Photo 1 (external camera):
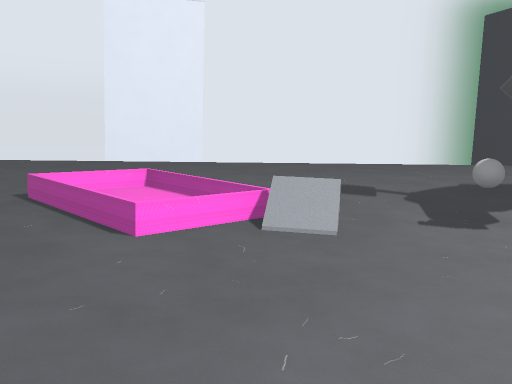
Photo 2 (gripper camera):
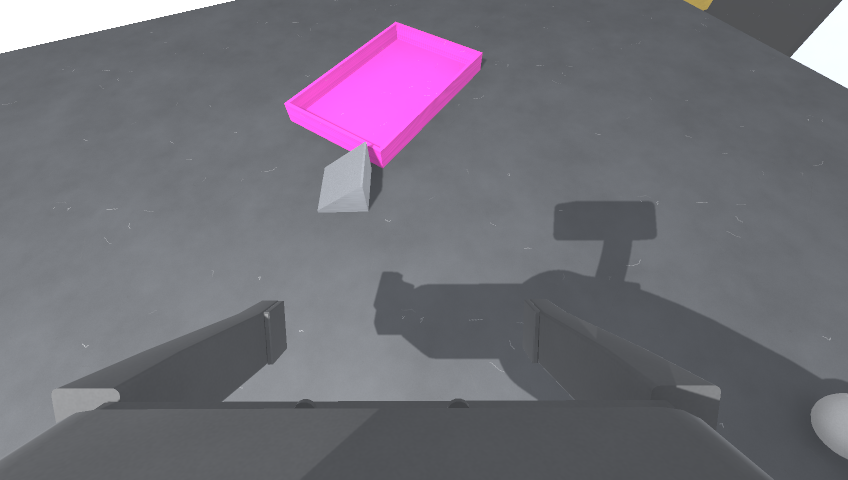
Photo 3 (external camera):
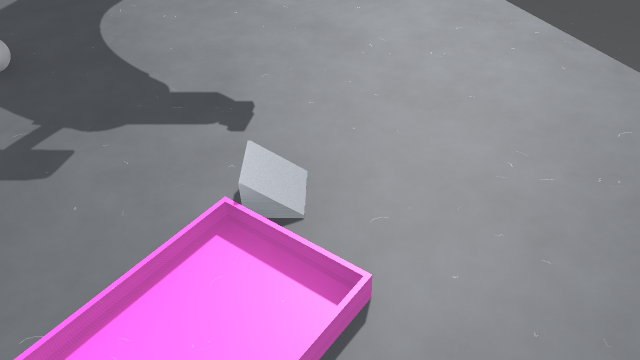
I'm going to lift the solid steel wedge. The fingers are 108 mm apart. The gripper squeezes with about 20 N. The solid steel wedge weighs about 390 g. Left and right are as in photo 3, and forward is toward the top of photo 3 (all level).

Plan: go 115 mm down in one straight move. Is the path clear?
No.
